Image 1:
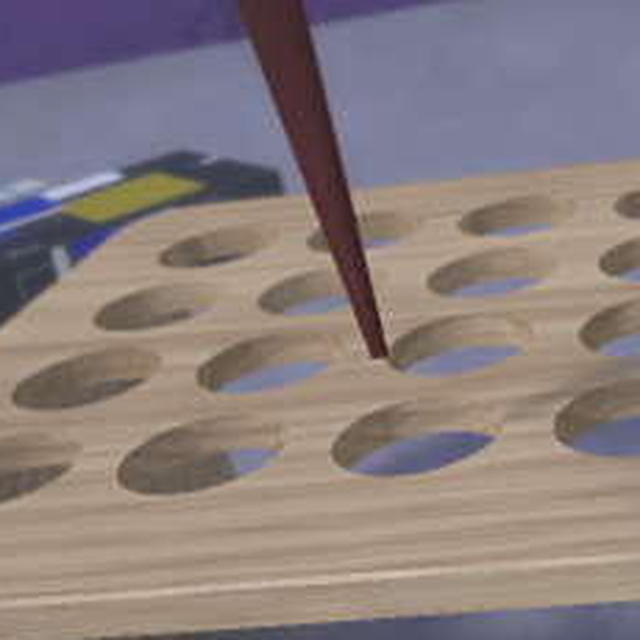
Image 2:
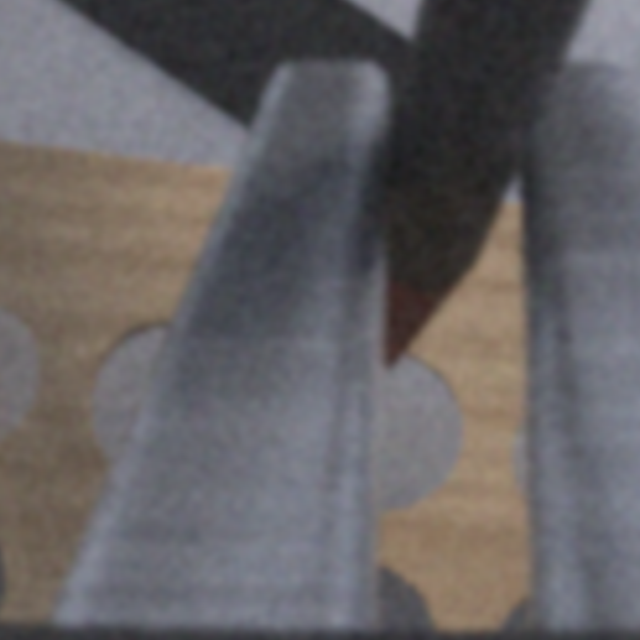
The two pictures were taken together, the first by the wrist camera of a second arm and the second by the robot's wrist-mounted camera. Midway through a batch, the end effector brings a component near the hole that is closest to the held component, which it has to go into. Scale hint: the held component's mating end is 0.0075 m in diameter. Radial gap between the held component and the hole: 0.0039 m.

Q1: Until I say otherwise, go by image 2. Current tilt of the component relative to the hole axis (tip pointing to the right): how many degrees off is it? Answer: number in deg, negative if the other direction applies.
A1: -4.5
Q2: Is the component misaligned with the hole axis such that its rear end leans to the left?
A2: no
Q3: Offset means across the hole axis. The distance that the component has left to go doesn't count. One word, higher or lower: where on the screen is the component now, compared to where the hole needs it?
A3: higher
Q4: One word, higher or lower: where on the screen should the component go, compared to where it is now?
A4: lower
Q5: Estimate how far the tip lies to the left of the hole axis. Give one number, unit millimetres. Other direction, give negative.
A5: -1
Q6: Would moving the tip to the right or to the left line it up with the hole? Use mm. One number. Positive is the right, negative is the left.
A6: -1
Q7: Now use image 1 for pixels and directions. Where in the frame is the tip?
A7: x=379, y=355
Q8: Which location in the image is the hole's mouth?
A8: x=418, y=433
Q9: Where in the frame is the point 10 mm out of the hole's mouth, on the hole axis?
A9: x=396, y=330
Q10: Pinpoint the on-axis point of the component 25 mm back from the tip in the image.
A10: x=288, y=62
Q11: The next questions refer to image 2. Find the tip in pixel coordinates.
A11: x=387, y=362
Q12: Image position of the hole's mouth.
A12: x=380, y=429
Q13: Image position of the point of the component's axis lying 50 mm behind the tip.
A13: x=425, y=244
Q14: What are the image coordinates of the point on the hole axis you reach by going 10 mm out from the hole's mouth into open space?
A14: x=376, y=414
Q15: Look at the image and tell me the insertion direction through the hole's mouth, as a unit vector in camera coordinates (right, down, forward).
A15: [0.00, 0.35, 0.94]
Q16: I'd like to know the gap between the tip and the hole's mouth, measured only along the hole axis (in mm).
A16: 10 mm
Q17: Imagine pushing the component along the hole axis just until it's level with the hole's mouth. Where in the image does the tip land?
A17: x=389, y=379
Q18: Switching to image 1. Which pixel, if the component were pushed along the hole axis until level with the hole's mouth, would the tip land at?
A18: x=403, y=459
